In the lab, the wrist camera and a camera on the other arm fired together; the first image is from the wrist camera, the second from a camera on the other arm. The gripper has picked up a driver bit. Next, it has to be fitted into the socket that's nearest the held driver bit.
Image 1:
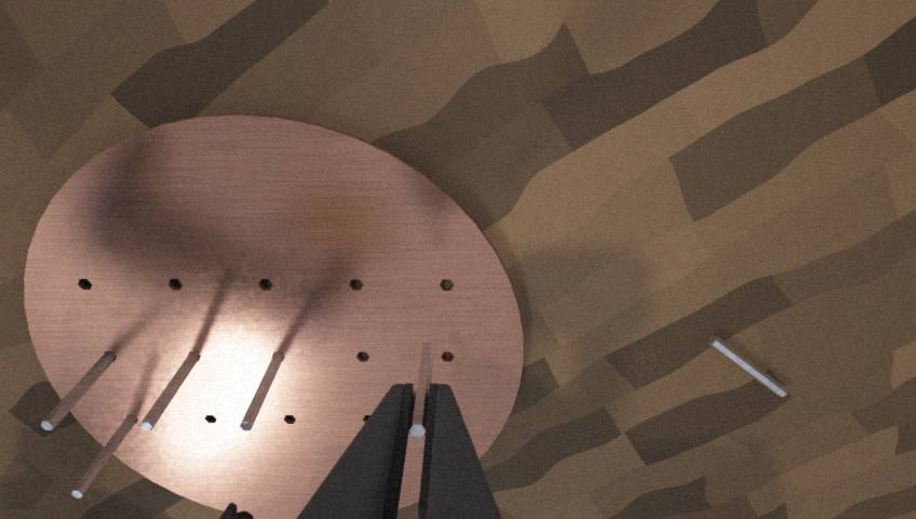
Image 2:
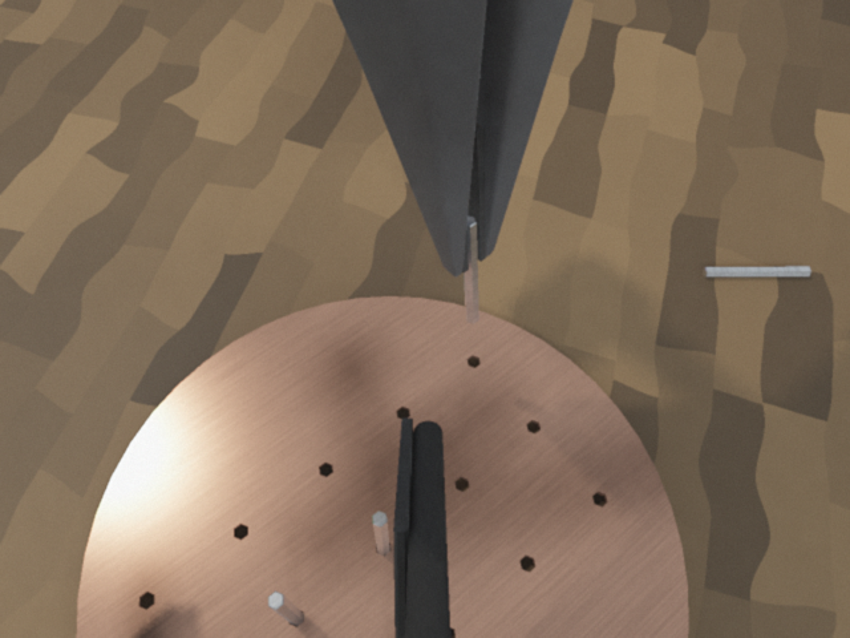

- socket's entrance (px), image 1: (446, 285)
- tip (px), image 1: (427, 347)
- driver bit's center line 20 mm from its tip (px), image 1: (421, 392)
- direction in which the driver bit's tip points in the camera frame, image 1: [0.00, -0.30, 0.95]
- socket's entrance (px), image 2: (473, 361)
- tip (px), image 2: (472, 319)
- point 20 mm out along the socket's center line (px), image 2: (480, 327)
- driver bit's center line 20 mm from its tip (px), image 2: (470, 264)
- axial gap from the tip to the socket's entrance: 28.8 mm
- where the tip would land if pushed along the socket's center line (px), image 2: (463, 370)
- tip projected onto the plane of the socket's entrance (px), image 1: (432, 285)
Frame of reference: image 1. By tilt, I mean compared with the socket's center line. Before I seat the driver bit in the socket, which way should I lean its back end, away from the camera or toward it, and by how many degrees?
Away from the camera, by 10 degrees.
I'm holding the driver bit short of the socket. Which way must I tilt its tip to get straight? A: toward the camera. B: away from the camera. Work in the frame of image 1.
A
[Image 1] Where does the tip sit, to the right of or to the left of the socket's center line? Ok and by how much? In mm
3.9 mm left
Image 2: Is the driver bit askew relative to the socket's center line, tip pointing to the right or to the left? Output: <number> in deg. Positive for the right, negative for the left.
+7
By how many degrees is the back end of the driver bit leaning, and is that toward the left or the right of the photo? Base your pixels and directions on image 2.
7°, toward the left.
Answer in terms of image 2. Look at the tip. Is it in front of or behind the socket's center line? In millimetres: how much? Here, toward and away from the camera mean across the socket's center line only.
3.2 mm in front
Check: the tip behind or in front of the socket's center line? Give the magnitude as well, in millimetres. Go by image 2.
3.2 mm in front
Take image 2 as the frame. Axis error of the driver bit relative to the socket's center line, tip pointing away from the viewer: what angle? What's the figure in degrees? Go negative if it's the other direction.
-7
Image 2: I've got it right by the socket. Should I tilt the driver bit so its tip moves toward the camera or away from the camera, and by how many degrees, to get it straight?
Tip away from the camera, 7°
